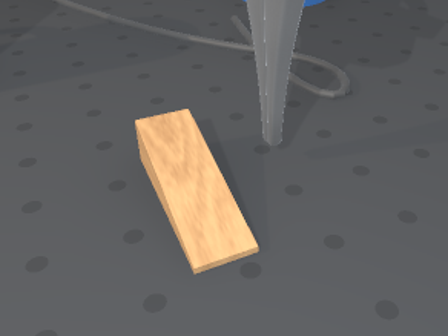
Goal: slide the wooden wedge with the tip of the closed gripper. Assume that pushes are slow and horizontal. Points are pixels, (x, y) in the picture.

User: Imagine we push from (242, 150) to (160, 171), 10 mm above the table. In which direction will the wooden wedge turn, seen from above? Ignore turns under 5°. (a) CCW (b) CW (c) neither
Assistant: a
